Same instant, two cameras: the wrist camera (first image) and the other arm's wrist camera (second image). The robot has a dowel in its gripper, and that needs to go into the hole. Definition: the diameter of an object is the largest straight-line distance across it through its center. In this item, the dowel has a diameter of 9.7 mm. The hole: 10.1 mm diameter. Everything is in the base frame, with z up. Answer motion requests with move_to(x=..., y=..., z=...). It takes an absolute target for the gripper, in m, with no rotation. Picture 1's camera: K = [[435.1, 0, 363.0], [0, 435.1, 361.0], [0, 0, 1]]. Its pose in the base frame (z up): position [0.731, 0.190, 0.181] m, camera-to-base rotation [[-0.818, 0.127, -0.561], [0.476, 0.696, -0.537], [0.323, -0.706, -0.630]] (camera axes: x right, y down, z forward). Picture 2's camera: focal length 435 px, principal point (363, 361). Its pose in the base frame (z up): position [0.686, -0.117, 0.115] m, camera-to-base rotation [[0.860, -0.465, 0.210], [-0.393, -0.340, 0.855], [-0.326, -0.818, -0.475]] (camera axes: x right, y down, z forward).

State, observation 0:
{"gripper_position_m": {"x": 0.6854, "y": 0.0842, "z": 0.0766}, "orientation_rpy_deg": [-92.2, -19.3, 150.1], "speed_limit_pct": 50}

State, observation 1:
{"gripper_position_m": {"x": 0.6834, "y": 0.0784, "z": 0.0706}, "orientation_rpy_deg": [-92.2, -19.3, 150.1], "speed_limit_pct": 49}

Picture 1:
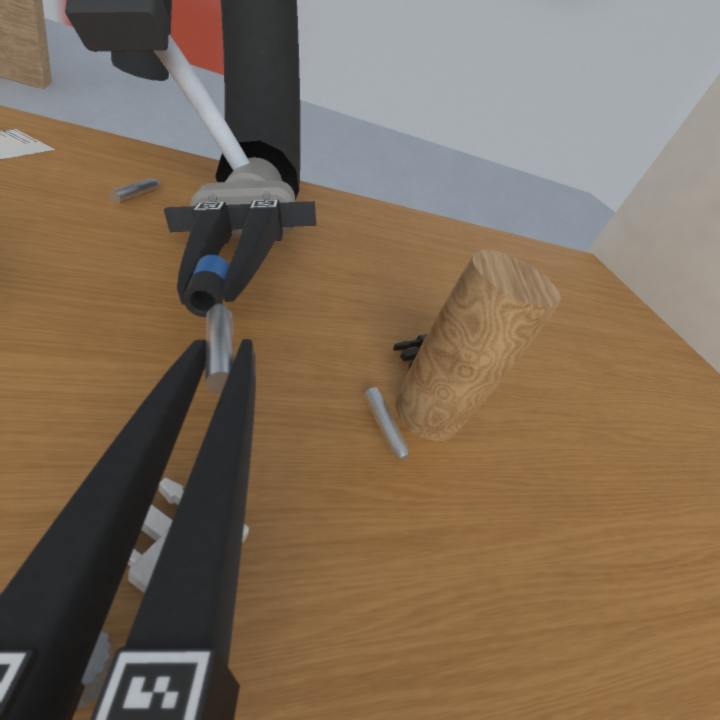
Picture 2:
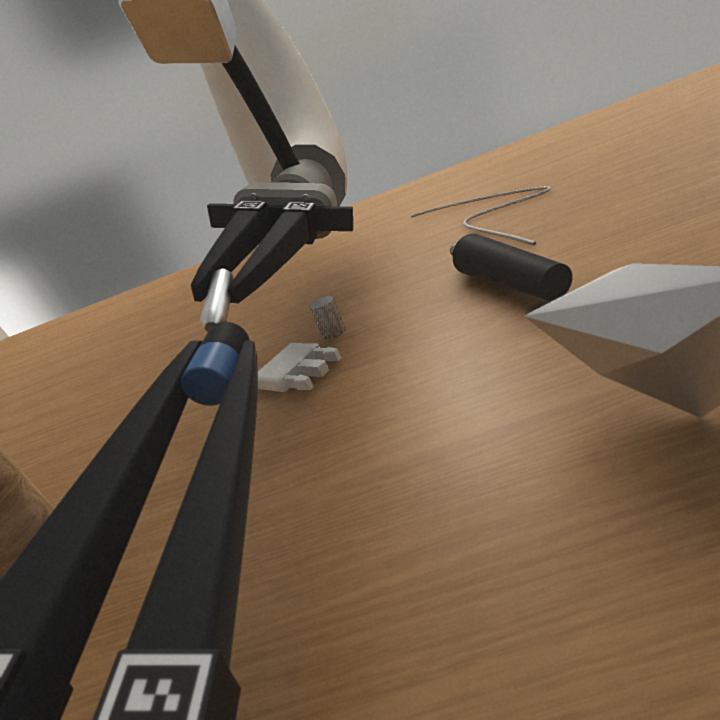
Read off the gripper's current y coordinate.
0.0784 m
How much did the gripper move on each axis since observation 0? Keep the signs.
{"x": -0.0020, "y": -0.0058, "z": -0.0060}
